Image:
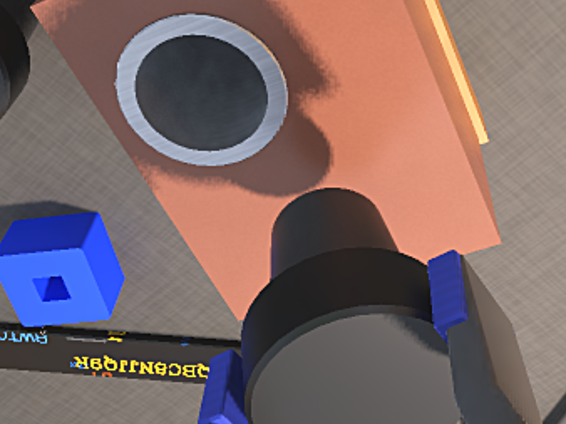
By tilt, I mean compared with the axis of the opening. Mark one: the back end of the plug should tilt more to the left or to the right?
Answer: left
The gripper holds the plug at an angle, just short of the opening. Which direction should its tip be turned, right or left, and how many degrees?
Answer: Right, 10 degrees
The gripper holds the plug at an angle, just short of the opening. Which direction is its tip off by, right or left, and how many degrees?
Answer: Left, 10 degrees
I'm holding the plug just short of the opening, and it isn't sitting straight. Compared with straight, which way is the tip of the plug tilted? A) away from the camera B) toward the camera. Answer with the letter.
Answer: A
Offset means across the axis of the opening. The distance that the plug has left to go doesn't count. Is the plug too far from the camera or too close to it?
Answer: Too far from the camera, by 17.1 mm.
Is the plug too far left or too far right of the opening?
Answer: right
